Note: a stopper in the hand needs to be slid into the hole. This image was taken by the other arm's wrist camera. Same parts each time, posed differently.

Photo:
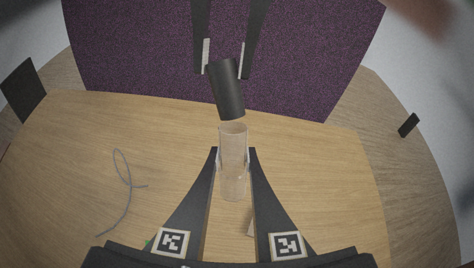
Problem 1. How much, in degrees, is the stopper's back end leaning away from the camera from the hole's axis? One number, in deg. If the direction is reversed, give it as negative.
+10

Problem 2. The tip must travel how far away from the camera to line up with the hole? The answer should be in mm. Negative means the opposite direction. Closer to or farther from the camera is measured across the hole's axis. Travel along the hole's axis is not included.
+2.7

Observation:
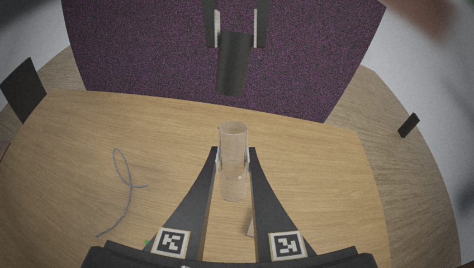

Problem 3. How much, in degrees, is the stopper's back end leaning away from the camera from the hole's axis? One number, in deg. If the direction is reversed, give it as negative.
-4

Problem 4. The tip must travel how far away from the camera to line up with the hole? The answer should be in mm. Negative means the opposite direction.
+2.1

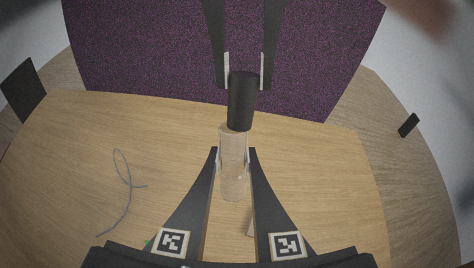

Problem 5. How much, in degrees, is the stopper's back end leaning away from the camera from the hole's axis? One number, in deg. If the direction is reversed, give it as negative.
-1

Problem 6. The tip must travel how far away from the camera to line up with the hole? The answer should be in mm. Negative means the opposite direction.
-0.6

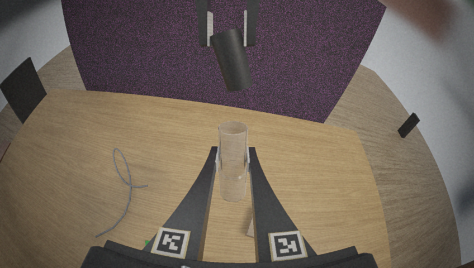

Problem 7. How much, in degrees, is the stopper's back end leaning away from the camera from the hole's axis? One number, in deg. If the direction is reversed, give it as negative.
+1

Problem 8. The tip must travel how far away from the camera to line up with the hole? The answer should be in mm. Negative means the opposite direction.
-4.2
